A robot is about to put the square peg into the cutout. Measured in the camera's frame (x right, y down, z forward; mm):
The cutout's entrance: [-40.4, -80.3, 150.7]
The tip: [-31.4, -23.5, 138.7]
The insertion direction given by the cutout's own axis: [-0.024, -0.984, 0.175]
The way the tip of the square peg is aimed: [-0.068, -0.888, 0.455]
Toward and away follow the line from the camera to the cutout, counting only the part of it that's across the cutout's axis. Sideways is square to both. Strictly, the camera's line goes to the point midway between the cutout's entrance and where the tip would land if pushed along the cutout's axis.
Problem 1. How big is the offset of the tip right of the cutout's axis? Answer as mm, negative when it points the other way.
6.9

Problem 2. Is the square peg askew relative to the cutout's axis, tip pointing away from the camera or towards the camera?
Away

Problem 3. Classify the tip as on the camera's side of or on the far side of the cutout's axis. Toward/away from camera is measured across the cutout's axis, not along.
Camera's side

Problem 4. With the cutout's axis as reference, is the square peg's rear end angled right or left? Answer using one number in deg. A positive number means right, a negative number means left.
-2
